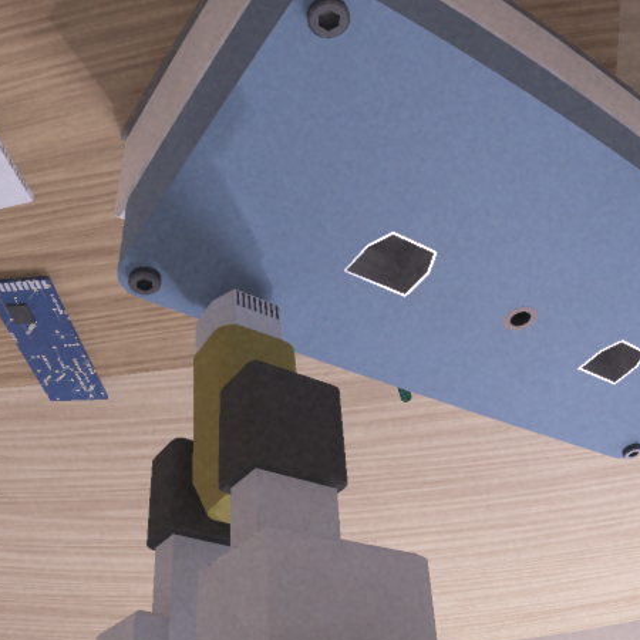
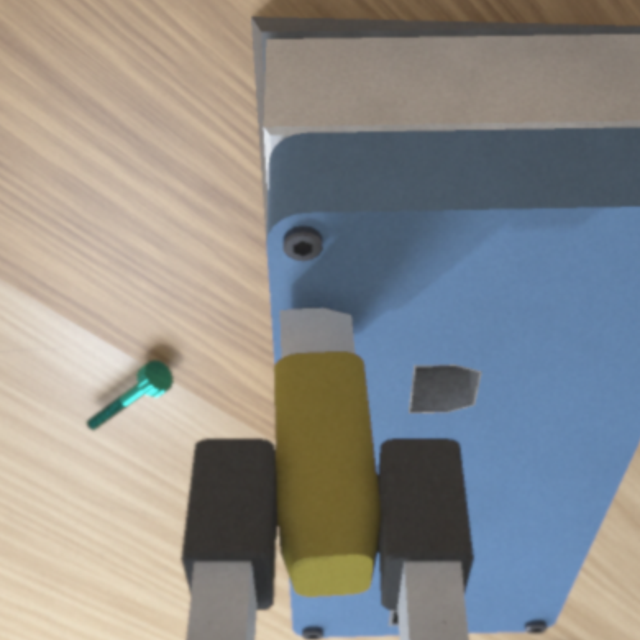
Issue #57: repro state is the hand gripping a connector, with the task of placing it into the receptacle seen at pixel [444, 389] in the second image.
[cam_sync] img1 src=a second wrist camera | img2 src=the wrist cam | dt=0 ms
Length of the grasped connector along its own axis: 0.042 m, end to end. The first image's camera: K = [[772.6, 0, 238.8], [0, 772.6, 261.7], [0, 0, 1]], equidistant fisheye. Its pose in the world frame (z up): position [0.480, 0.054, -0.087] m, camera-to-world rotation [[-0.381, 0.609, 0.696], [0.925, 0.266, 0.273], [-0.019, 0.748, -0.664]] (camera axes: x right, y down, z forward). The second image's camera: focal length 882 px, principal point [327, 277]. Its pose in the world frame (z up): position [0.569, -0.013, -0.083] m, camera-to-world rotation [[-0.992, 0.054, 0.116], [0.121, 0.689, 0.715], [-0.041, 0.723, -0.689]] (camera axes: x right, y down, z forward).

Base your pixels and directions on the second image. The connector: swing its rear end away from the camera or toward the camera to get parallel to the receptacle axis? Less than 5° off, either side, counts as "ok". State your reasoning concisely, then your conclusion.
Tip at [316, 335]
30 mm back along its center line: [327, 498]
If it were straight, that would be at [320, 498]
The difference has a component of 0.5 px away from the camera
At about 3.64 px/mm, that's 0.5 / 3.64 = 0.1 mm
Its rear end leans asin(0.1 / 30) = 0° that way
Answer: ok
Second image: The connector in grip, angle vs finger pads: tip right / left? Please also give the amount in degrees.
left, 4°
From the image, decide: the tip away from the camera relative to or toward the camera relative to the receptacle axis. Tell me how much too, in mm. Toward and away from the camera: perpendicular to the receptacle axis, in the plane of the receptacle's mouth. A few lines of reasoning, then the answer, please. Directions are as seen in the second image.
The second image: tip at [316, 335], receptacle at [444, 389]
The first image: tip at [241, 315], receptacle at [394, 263]
Let g be the gap along the axis, d the offset away from the second image's camera, and s the offset to the right in the second image
s ≈ -21.3 mm
In the second image it looks -11.6 mm out along the axis: 0.81 g + 0.58 d + 0.05 s = -11.6
In the first image it looks -30.2 mm across the axis (right is positive): 0.76 d + 0.65 s = -30.2
Solving: g = 2.4 mm, d = -21.5 mm
Answer: toward, 21.5 mm
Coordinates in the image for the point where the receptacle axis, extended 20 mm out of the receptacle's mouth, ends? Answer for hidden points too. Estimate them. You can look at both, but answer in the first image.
[412, 348]
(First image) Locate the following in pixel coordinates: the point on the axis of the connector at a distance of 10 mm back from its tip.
[243, 355]
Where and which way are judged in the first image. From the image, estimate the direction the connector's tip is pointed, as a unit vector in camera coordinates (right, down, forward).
[-0.03, -0.69, 0.73]
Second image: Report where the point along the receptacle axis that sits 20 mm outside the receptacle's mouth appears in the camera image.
[459, 486]
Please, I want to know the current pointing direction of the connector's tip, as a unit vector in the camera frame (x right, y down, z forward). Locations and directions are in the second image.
[-0.06, -0.72, 0.69]
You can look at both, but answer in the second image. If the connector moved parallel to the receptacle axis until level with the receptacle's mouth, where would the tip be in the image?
[315, 323]
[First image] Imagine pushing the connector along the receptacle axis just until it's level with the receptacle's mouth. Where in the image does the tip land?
[241, 305]
